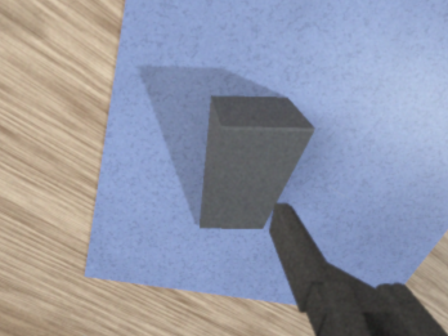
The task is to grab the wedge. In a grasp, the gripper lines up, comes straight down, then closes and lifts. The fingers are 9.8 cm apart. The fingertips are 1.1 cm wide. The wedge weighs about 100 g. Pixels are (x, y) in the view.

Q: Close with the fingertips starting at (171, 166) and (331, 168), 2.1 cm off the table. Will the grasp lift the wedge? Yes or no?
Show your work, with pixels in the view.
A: Way in: clear.
The fingers overlap it by 0.7 cm from their tips.
Width at the pads: 4.7 cm
Once gripped, the pads press on it head-on.
Weight: about 100 g
Center of mass: (246, 160), 0.1 cm horizontally from the middle of where it's gripped
The pads can hold that.
Answer: Yes
